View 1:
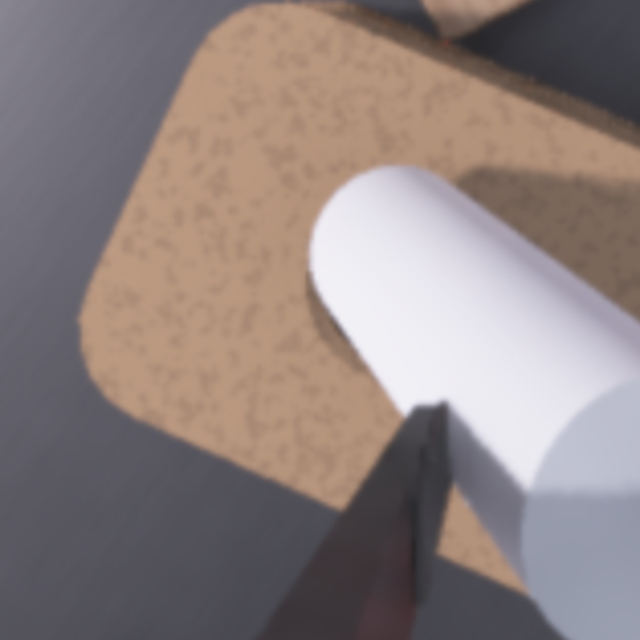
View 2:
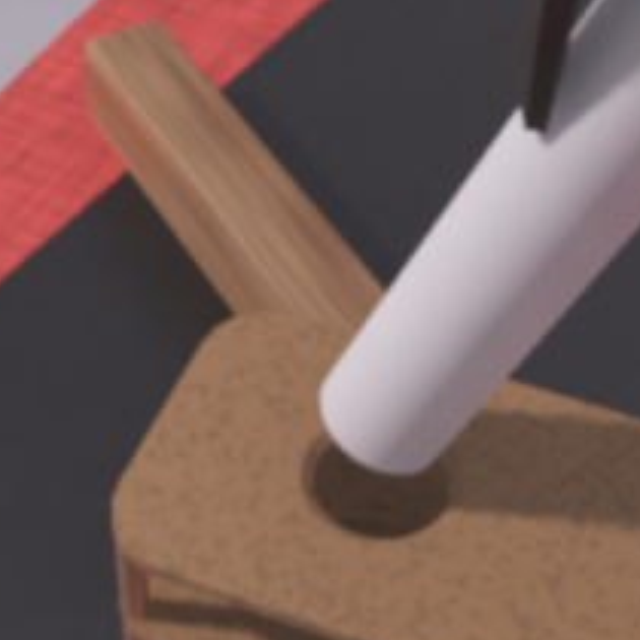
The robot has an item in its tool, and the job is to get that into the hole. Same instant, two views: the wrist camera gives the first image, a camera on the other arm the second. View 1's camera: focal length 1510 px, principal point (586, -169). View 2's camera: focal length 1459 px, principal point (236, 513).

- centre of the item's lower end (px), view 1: (394, 248)
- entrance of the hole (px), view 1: (403, 282)
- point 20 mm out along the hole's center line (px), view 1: (384, 312)
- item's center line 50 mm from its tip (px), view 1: (506, 362)
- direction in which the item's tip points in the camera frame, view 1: [-0.35, 0.03, 0.94]
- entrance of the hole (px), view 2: (382, 478)
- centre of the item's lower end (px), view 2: (382, 417)
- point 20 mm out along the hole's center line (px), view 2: (393, 398)
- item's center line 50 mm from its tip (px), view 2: (542, 214)
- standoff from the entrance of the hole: 0.9 cm
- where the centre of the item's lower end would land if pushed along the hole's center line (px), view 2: (377, 450)
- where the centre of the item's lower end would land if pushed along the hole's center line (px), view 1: (402, 238)
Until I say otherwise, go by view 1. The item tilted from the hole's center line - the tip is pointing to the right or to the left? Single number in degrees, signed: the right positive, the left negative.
-20.4
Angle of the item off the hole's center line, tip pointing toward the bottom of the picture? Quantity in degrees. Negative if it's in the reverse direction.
-4.2
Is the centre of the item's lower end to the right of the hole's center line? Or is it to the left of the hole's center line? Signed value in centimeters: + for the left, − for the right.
0.0
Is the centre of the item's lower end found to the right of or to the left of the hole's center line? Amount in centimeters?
0.0 cm
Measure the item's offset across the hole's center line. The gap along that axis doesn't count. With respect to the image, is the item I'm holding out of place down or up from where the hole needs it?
up
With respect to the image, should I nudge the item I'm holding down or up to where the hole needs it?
down
